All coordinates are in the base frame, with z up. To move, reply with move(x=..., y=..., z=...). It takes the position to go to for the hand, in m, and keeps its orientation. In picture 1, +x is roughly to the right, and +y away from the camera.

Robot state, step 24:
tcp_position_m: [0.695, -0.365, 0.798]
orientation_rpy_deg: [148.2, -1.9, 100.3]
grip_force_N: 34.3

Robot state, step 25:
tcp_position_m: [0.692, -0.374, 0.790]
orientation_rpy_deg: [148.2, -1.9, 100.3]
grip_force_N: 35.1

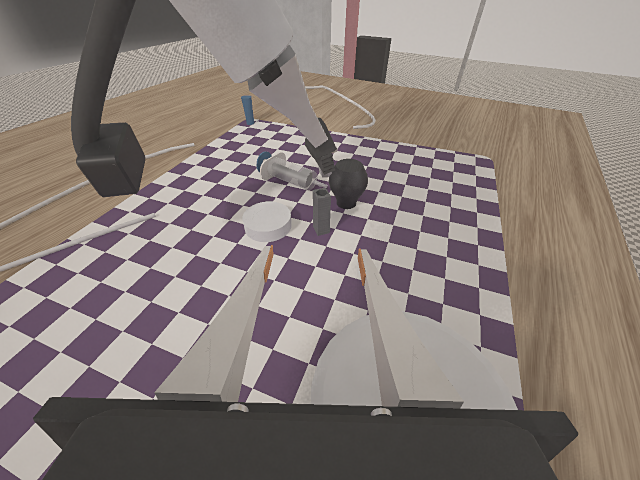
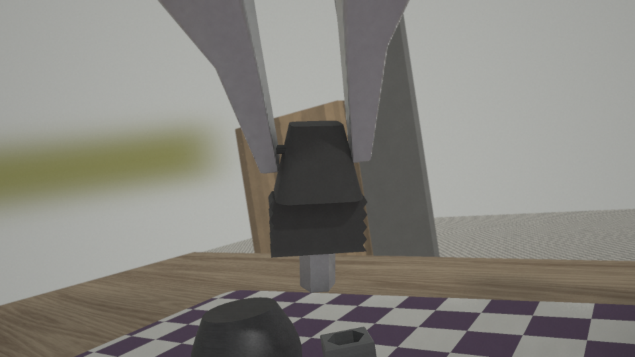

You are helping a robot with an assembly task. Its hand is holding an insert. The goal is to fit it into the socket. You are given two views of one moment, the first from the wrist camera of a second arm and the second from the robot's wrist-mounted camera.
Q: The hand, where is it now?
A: [0.692, -0.374, 0.790]
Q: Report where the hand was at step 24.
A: [0.695, -0.365, 0.798]
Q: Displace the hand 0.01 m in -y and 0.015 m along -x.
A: move(x=0.677, y=-0.384, z=0.790)
